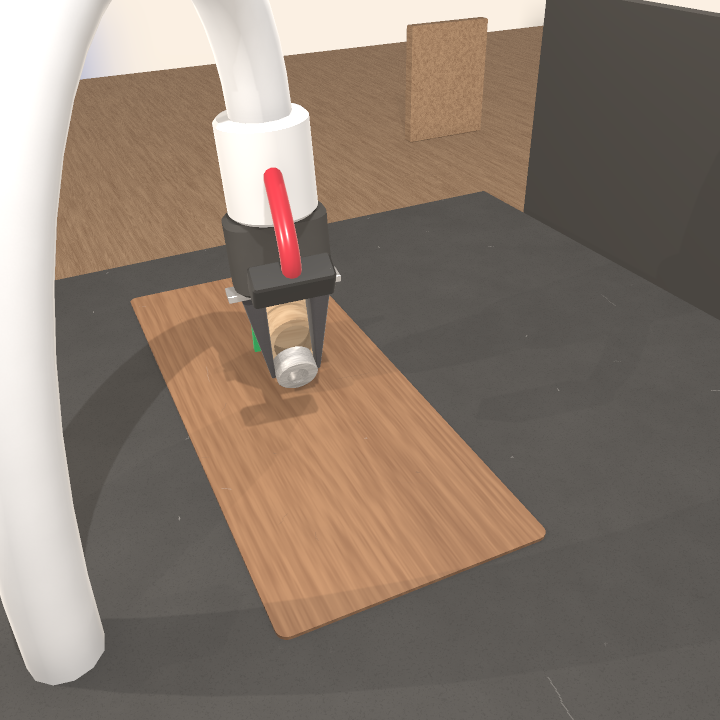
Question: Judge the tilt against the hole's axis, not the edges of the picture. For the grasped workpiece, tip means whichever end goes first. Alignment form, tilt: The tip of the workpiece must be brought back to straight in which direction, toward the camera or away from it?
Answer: The tip must be brought back 20° away from the camera.

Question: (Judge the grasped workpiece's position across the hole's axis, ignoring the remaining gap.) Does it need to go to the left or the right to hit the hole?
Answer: right

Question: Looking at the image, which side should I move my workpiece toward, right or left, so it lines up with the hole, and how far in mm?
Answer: Right, 8.3 mm

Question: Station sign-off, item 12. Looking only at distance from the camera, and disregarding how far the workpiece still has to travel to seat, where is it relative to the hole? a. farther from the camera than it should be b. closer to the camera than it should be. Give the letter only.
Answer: a

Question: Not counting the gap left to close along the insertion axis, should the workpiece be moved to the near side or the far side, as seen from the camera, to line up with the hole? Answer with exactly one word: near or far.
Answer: near
